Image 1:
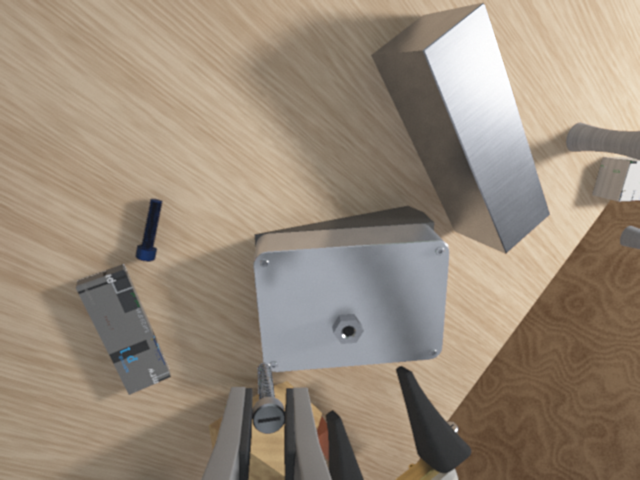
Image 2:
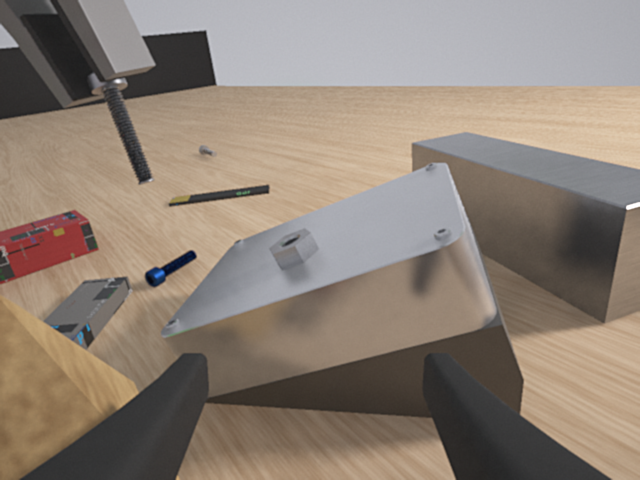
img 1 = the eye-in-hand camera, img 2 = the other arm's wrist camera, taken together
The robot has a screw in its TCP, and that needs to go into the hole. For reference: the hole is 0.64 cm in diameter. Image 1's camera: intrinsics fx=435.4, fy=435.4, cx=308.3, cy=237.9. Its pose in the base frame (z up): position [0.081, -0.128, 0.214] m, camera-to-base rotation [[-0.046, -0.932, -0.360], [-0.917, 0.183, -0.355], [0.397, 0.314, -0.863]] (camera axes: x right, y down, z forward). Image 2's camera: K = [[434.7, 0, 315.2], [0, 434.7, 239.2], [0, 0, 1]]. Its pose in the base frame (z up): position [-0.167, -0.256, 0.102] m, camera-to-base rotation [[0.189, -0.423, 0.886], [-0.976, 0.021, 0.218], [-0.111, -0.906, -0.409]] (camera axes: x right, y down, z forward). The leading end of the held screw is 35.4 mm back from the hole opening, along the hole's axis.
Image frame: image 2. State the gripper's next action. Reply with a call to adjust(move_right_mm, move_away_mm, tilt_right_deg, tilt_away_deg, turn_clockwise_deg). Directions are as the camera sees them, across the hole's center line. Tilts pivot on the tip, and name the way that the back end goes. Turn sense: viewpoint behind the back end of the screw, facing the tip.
adjust(31.0, -28.6, -10, -7, 0)
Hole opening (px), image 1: (348, 332)
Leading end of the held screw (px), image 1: (264, 368)
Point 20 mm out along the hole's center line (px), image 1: (355, 356)
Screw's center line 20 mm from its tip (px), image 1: (266, 393)
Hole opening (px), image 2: (289, 240)
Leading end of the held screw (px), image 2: (146, 182)
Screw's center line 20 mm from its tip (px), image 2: (124, 126)
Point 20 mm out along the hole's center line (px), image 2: (260, 185)
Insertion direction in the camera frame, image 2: [0.43, 0.85, 0.31]
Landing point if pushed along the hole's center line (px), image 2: (199, 266)
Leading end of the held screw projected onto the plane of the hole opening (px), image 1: (266, 323)

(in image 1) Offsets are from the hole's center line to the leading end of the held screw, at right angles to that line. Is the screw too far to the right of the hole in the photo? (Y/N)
N

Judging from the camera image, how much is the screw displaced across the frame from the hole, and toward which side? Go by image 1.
40.8 mm toward the left
